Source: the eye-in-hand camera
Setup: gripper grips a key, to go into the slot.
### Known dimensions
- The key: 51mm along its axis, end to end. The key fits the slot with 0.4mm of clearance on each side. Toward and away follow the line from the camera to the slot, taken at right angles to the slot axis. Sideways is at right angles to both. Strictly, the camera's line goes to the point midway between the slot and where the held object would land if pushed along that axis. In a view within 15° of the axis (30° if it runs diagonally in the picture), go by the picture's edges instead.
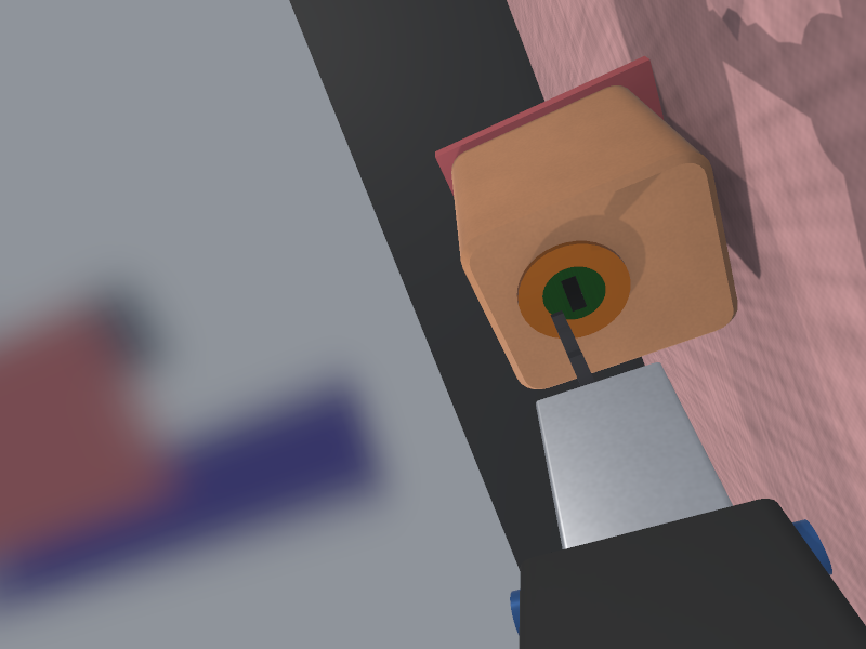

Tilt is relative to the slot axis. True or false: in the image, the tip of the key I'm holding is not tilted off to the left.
False
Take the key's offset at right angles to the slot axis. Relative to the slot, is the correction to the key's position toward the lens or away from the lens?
Toward the lens
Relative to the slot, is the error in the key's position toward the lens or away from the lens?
Away from the lens
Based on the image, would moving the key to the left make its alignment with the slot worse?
Yes
